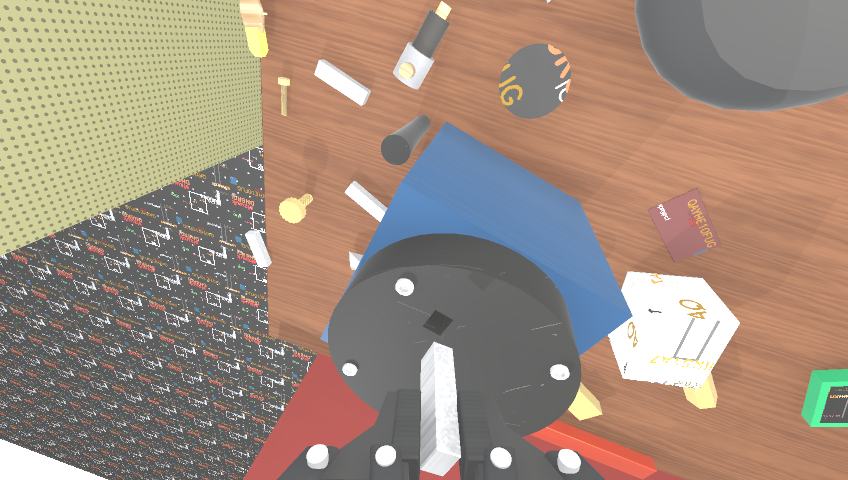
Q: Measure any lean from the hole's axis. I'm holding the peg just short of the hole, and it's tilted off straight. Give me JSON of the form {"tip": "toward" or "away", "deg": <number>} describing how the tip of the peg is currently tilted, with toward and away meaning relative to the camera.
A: {"tip": "away", "deg": 5.4}
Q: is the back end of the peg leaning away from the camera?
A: no
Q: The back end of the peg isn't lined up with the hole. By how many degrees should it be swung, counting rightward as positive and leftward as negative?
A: -10.7°
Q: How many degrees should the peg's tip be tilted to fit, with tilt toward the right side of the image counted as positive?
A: 10.7°
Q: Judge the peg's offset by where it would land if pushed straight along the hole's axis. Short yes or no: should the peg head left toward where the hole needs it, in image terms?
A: Yes
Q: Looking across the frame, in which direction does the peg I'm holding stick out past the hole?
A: To the right.
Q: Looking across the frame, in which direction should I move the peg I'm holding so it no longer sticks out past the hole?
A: To the left.
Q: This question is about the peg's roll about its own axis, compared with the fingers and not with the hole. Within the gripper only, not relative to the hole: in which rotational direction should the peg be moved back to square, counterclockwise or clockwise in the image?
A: Counterclockwise
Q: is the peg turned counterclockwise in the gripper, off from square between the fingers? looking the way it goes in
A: no
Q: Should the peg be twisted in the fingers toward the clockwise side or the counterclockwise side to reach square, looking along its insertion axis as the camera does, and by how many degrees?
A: the counterclockwise side, 25.4 degrees
